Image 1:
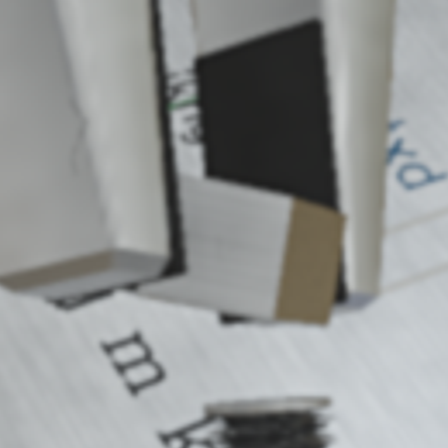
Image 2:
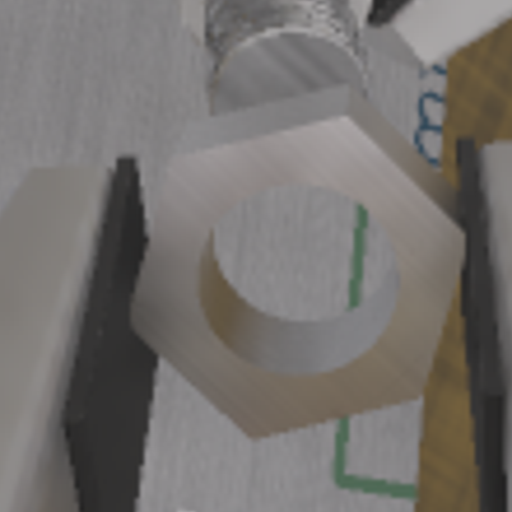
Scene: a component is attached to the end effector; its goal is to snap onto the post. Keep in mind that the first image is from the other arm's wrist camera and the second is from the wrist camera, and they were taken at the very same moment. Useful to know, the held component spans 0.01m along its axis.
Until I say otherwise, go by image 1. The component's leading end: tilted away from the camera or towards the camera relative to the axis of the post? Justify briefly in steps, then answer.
If it were straight, the component would be seen about 92° from end-on
It's seen about 87° from end-on
Its rear end leans 92 - 87 = 5° towards the camera, so its leading end points away from the camera
So: Away
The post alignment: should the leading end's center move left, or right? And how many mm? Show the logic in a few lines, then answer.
Leading end at (206, 305), post at (267, 400)
Gap along the axis ≈ 8.6 mm
Pushed straight on, it lands at (215, 402)
Its miss has a component of 51.8 px left
Scale that way ≈ 11.27 px/mm
Offset = 51.8 / 11.27 = 4.6 mm
So: Right, 4.6 mm
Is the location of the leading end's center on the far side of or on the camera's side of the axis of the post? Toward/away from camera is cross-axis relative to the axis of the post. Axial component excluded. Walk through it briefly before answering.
Image 1: leading end at (206, 305), post at (267, 400)
Image 2: leading end at (305, 234), post at (291, 102)
Let g be the gap along the axis, d the offset away from image 1's camera, and s the offset to the right in image 1
s ≈ -4.6 mm
In image 1 it looks 8.7 mm out along the axis: 1.0 g + 0.03 d = 8.7
In image 2 it looks -0.4 mm across the axis (right is positive): -0.81 d - 0.59 s = -0.4
Solving: g = 8.6 mm, d = 3.8 mm
So: Far side
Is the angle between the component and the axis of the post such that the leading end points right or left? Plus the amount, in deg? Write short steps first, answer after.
Leading end at (206, 305)
10 mm back along its center line: (223, 190)
If it were straight, that would be at (194, 188)
The difference has a component of 28.3 px right
At about 11.57 px/mm, that's 28.3 / 11.57 = 2.4 mm
Its rear end leans asin(2.4 / 10) = 14° that way, so its leading end points left
So: Left, 14°
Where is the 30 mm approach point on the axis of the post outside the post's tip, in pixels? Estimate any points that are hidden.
(235, 37)
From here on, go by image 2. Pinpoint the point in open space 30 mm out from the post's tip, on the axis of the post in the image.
(326, 333)
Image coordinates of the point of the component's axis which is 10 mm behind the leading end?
(299, 280)
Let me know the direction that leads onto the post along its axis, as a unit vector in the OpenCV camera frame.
[-0.20, -0.43, 0.88]
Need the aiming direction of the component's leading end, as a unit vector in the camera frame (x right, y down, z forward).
[-0.10, -0.21, 0.97]
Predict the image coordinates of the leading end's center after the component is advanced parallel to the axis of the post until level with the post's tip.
(297, 175)
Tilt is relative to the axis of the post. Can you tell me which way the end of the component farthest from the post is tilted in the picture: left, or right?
Left
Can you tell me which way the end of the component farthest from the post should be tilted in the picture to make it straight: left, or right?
Right
